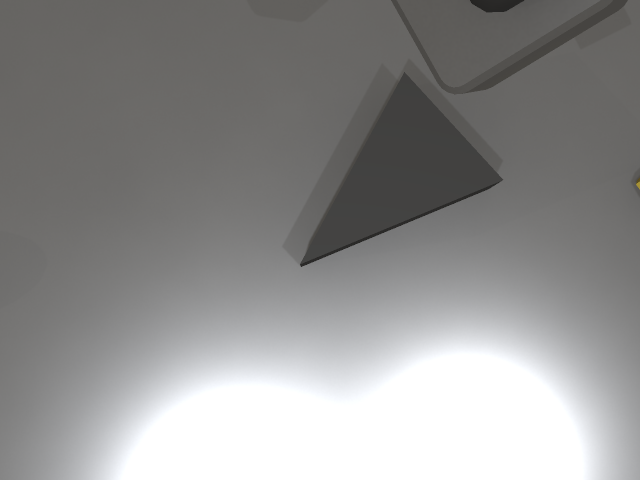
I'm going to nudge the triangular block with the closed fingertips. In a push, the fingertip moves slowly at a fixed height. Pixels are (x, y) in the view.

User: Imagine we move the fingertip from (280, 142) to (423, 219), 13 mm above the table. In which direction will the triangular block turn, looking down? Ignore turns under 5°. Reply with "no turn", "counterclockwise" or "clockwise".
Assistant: counterclockwise
